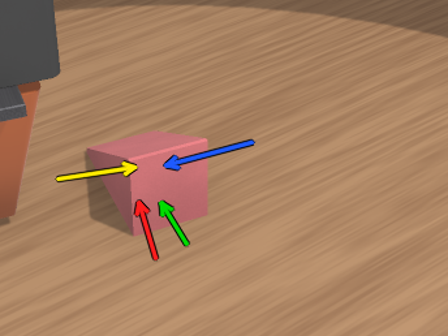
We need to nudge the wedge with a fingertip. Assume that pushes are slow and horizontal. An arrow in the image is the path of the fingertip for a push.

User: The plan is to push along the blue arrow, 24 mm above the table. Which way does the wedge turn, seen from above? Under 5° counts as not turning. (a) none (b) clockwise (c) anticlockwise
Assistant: b
